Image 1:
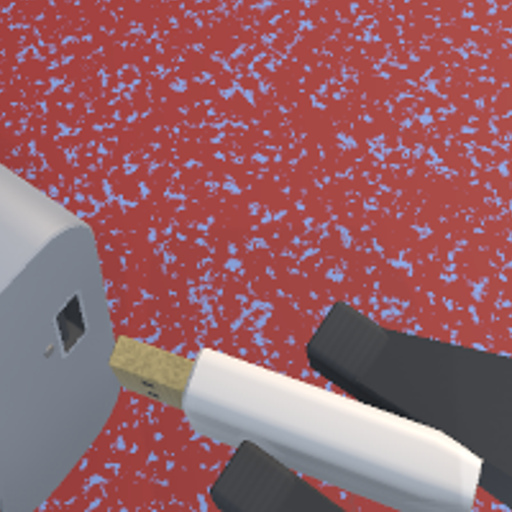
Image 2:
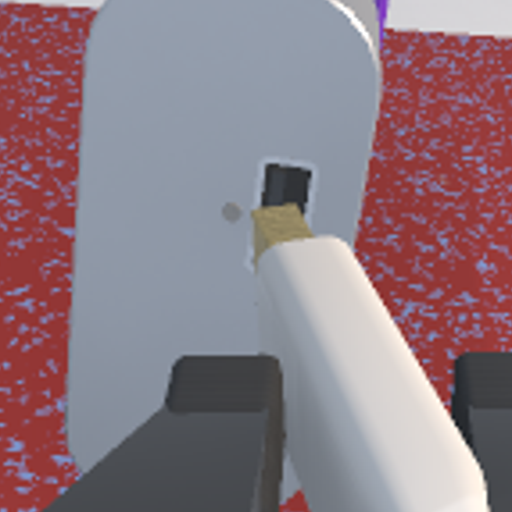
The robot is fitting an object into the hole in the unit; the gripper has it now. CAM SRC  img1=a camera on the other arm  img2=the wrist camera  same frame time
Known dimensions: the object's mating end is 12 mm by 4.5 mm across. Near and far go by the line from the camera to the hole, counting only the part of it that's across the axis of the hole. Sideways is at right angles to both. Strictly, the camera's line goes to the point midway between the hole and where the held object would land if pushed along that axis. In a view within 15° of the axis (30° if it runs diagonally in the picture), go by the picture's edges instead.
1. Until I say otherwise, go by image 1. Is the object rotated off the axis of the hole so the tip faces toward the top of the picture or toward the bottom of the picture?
Down
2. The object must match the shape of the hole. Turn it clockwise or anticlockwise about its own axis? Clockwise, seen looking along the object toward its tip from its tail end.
Clockwise
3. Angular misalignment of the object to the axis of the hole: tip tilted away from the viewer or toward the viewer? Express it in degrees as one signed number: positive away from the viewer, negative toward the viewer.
-3
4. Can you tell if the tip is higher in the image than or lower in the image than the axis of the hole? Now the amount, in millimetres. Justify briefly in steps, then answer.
Tip at (120, 361), hole at (71, 324)
Gap along the axis ≈ 9.5 mm
Pushed straight in, it lands at (71, 324)
Its miss has a component of 0.0 px toward the top of the picture
Scale that way ≈ 6.98 px/mm
Offset = 0.0 / 6.98 = 0.0 mm
Final answer: 0.0 mm
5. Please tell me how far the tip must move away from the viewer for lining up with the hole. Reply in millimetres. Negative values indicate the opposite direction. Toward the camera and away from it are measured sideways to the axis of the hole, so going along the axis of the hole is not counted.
0.0
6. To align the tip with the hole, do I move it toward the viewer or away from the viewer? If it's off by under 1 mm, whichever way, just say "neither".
neither
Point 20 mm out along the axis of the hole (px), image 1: (177, 403)
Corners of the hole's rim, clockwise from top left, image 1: (76, 292), (85, 331), (65, 354), (55, 316)
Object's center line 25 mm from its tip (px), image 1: (285, 422)
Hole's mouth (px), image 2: (281, 218)
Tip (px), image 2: (276, 260)
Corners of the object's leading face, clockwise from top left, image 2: (250, 208), (296, 202), (300, 309), (257, 315)
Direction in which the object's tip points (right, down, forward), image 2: [-0.29, -0.52, 0.81]
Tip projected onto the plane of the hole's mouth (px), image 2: (281, 218)
